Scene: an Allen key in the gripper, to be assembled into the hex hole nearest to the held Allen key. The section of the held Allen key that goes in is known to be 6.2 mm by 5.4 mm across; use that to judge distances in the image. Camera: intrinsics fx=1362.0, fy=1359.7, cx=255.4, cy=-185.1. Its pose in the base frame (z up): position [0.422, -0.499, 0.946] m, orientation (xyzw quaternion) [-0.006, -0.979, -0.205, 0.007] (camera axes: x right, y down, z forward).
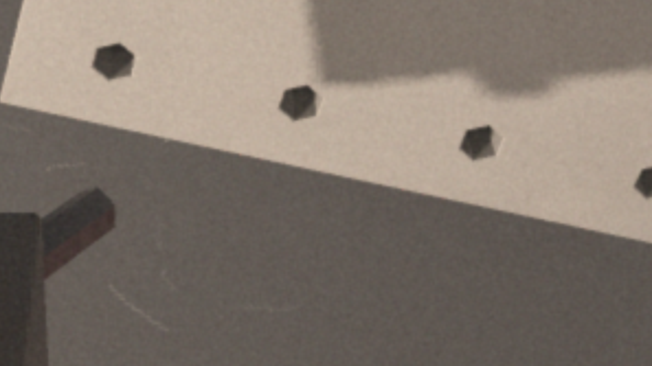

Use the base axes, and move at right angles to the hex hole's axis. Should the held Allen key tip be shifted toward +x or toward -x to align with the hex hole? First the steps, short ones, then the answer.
Move to the right ≈ -0.6 mm, along [-0.99, 0.16, 0.00]
Move away from the viewer ≈ 1.1 mm, along [0.16, 0.99, 0.00]
x: -0.6 × -0.99 + 1.1 × 0.16 = 0.8 mm
Final answer: +x
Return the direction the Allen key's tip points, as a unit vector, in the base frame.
[-0.53, 0.15, -0.83]
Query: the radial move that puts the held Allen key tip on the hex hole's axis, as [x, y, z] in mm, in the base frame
[0.8, 0.9, 0.0]
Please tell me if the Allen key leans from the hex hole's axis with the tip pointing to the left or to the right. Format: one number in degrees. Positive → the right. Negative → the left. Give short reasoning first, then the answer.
Tip at (99, 208)
10 mm back along its center line: (47, 245)
If it were straight, that would be at (91, 264)
The difference has a component of 46.4 px to the left
At about 8.49 px/mm, that's 46.4 / 8.49 = 5.5 mm
Its back end leans asin(5.5 / 10) = 33° that way, so its tip points to the right
Final answer: 33
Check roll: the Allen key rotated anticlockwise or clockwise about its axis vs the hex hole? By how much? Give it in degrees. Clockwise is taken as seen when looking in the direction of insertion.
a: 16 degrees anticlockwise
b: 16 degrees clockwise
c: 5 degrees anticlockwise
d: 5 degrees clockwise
a
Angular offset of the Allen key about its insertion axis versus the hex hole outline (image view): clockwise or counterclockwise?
counterclockwise
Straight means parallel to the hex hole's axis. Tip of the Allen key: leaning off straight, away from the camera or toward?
Away
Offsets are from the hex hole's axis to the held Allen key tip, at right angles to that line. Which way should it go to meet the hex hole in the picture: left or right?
Left
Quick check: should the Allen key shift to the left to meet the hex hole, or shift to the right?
It should shift to the left.
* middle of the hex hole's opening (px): (114, 62)
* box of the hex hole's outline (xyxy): [93, 44, 136, 80]
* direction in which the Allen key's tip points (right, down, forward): [0.52, -0.20, 0.83]
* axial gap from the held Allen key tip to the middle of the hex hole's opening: 33.5 mm
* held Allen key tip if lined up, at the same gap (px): (93, 214)
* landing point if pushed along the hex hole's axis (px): (119, 56)
